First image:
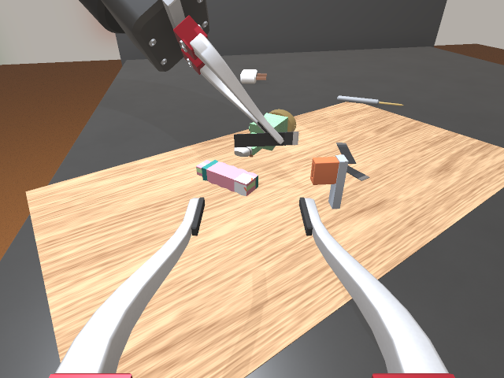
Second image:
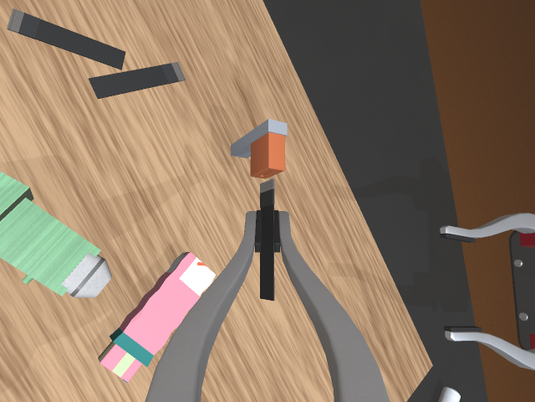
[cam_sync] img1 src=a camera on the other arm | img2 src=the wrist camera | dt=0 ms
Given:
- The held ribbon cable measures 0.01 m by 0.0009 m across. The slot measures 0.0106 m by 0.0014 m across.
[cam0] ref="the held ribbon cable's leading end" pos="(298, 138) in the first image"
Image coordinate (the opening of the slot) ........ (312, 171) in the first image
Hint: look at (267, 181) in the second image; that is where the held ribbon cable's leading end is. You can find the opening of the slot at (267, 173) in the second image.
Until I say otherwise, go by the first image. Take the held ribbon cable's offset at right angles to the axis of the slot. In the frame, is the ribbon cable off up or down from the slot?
up
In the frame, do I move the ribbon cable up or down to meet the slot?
down
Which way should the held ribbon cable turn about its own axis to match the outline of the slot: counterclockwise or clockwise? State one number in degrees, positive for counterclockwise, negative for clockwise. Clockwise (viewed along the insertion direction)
0
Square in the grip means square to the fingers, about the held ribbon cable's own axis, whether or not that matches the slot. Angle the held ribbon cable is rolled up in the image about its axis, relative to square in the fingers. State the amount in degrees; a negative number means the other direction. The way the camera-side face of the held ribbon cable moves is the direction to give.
-31
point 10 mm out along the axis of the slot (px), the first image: (298, 172)
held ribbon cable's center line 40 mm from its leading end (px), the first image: (242, 140)
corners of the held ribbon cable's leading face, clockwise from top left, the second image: (260, 183), (272, 178), (274, 178), (261, 183)
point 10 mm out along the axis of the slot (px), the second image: (267, 194)
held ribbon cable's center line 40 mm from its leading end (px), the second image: (266, 284)
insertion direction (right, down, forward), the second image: [0.00, -0.98, 0.18]
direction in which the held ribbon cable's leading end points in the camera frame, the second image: [0.00, -0.98, 0.18]
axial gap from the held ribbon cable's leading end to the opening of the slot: 9.5 mm
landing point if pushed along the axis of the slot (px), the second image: (267, 158)
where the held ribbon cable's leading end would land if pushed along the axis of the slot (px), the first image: (311, 137)
